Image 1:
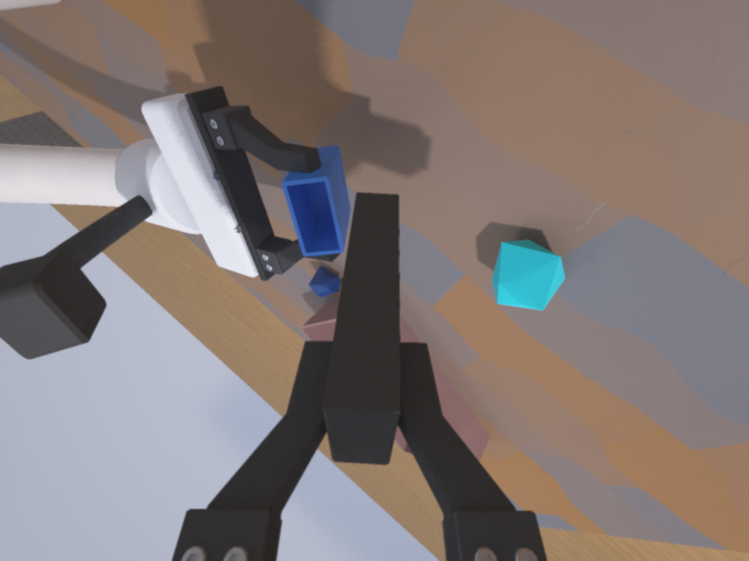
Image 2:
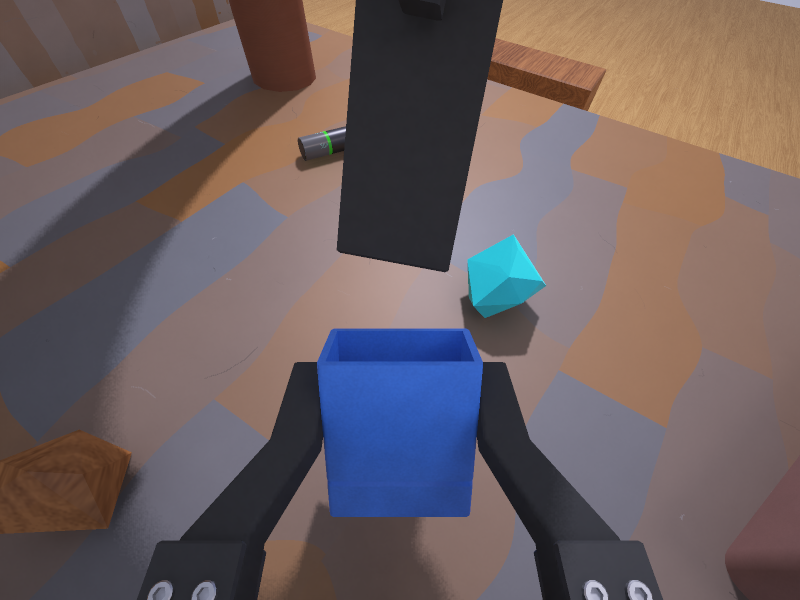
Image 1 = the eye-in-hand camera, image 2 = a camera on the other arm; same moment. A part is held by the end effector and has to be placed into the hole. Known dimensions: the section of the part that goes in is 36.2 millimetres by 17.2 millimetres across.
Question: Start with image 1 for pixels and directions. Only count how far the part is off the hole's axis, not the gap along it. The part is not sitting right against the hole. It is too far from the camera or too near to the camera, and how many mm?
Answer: Too near to the camera, by 12 mm.
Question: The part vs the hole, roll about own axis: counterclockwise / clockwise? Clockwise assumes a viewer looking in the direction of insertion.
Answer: clockwise
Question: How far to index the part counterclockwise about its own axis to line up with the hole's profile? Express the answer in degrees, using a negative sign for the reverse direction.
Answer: 9
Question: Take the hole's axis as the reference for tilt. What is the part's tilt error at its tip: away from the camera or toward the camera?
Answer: The tip is off by 9° toward the camera.
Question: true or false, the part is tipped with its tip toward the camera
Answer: true
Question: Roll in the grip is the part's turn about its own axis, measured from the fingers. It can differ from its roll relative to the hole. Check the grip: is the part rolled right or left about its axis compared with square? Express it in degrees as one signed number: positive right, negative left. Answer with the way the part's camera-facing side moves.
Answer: 0
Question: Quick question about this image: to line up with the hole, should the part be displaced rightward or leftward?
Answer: It should be displaced leftward.
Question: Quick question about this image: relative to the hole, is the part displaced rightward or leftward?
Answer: It's displaced rightward.
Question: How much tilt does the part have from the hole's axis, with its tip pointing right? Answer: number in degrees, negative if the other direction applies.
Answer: 0
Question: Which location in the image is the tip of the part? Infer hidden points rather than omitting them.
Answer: (376, 227)
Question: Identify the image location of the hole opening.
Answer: (314, 219)
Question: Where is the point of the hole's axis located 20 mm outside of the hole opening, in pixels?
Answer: (307, 240)
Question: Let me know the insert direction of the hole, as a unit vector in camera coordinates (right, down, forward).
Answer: [0.02, -0.61, 0.80]
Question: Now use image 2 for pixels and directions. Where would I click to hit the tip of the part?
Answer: (396, 256)
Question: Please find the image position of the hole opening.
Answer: (400, 345)
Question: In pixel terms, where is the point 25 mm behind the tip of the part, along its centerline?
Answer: (406, 179)
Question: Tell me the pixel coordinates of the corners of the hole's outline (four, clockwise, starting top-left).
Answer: (337, 331), (462, 331), (474, 361), (325, 361)
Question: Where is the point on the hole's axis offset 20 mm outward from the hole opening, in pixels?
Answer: (400, 274)
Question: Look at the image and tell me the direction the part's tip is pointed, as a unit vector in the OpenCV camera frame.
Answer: [-0.14, 0.91, 0.38]
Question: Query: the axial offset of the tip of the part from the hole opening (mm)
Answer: 18
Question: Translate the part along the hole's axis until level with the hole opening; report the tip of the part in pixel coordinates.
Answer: (396, 305)
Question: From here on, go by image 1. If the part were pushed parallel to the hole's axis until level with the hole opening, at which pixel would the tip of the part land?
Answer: (376, 210)
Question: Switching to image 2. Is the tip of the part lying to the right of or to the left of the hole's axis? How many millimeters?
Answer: 1 mm left
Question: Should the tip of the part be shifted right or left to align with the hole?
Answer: right
